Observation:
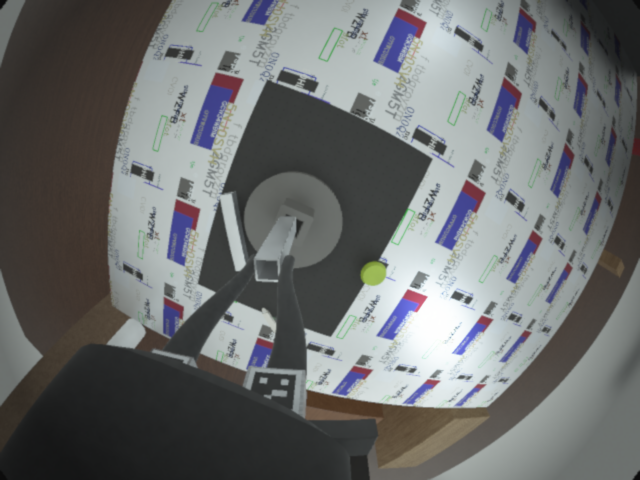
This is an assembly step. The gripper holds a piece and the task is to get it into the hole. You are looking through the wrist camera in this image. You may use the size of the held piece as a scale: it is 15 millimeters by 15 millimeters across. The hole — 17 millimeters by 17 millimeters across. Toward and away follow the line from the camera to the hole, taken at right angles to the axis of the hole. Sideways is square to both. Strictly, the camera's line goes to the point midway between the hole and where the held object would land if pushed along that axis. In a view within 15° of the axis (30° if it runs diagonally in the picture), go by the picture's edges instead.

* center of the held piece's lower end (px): [287, 224]
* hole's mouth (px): [291, 226]
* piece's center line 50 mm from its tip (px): [278, 243]
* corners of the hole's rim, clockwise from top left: [286, 214], [303, 222], [296, 237], [279, 230]
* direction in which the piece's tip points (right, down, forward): [0.01, -0.35, 0.94]
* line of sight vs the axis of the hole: 18.5 deg
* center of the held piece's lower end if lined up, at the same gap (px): [291, 226]
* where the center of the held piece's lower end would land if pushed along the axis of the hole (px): [287, 224]

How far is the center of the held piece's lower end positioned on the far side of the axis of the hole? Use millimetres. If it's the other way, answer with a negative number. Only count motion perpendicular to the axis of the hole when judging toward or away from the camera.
-0.8

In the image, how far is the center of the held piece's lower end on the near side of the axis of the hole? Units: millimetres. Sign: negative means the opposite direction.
0.8

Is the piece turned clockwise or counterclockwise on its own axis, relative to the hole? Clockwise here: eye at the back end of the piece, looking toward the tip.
counterclockwise

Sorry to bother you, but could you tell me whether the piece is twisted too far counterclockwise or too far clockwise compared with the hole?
Counterclockwise

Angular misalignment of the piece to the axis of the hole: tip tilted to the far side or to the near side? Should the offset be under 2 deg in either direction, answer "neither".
neither
